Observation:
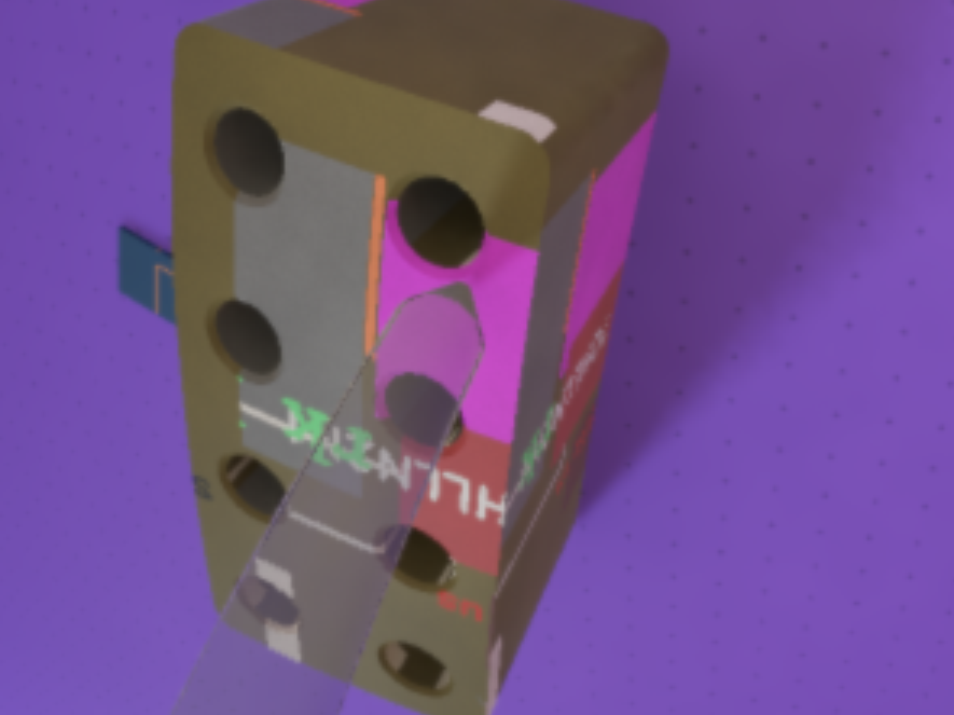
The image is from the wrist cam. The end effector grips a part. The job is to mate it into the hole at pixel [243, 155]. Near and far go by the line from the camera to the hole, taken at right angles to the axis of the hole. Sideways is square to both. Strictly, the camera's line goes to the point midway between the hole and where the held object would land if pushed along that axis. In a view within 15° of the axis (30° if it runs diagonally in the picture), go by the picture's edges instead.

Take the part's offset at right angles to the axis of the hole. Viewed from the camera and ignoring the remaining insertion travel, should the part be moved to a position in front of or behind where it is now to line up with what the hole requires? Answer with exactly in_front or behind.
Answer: behind
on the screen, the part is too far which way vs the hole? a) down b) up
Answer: a
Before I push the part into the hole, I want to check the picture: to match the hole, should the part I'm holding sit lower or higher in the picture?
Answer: higher
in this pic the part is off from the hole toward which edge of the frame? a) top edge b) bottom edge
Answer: b
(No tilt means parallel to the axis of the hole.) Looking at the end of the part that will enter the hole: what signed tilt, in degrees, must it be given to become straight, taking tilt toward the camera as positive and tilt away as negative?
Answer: 4°
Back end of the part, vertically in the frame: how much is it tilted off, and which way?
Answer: 7°, down
